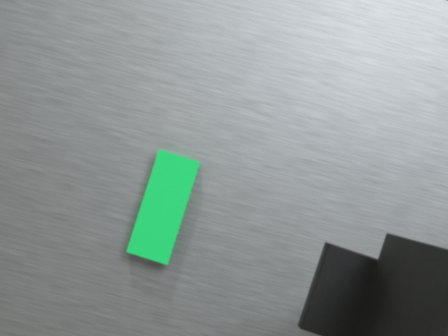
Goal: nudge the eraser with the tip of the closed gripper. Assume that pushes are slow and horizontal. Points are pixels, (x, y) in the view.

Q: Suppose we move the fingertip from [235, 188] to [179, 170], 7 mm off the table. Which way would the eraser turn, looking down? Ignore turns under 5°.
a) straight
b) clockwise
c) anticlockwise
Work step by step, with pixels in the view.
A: In the view, it goes mostly left.
The center of mass is at [163, 206].
The push's line passes above the center of mass.
Pushing left, above the center of mass, turns it counterclockwise.
Answer: c
